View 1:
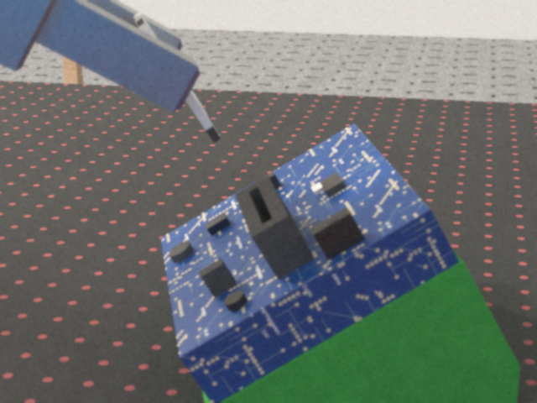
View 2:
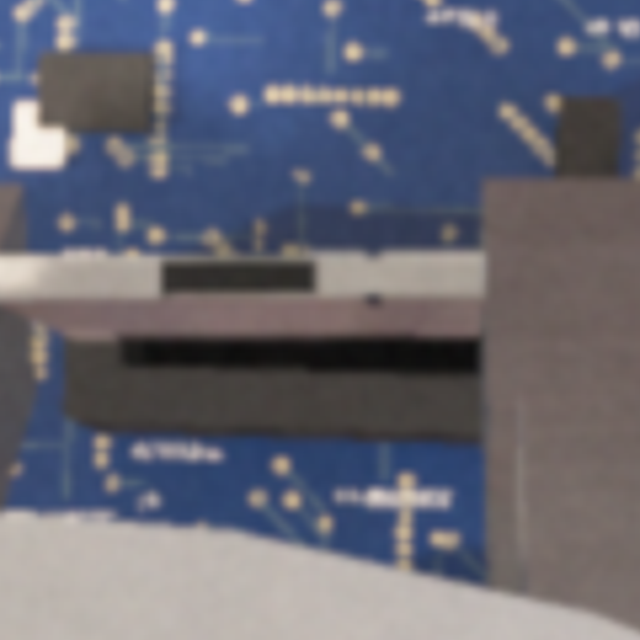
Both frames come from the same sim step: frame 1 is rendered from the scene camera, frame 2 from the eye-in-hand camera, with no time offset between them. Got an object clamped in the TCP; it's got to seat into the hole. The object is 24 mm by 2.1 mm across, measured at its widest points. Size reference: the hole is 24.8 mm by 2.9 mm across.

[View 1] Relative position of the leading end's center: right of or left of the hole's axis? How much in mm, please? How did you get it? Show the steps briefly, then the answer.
Leading end at (210, 128), hole at (259, 204)
Gap along the axis ≈ 24.8 mm
Pushed straight in, it lands at (258, 205)
Its miss has a component of 1.5 px left
Scale that way ≈ 3.81 px/mm
Offset = 1.5 / 3.81 = 0.4 mm
Answer: Left, 0.4 mm
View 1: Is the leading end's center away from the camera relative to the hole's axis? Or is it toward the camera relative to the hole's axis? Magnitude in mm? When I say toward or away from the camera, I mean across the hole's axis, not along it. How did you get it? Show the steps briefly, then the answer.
Leading end at (210, 128), hole at (259, 204)
Gap along the axis ≈ 24.8 mm
Pushed straight in, it lands at (258, 205)
Its miss has a component of 0.1 px toward the camera
Scale that way ≈ 1.4 px/mm
Offset = 0.1 / 1.4 = 0.1 mm
Answer: Toward, 0.1 mm
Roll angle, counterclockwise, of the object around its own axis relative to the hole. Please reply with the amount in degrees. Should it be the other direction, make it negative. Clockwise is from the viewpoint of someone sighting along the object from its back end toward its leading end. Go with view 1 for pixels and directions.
+2
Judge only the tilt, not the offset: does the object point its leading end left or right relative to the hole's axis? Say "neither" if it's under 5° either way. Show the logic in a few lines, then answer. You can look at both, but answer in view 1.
Leading end at (210, 128)
30 mm back along its center line: (144, 29)
If it were straight, that would be at (148, 26)
The difference has a component of 4.1 px left
At about 4.13 px/mm, that's 4.1 / 4.13 = 1.0 mm
Its back end leans asin(1.0 / 30) = 2° that way, so its leading end points right
Answer: neither
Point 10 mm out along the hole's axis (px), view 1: (241, 174)
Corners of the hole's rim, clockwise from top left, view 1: (248, 192), (257, 186), (272, 218), (262, 224)
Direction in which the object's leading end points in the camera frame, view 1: [0.51, 0.77, 0.38]
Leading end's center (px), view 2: (275, 319)
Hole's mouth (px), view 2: (302, 350)
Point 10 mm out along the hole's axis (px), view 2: (292, 336)
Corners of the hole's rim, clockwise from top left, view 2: (121, 323), (487, 333), (485, 377), (119, 366)
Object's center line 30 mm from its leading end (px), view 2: (237, 279)
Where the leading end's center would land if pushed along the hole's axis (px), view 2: (304, 355)
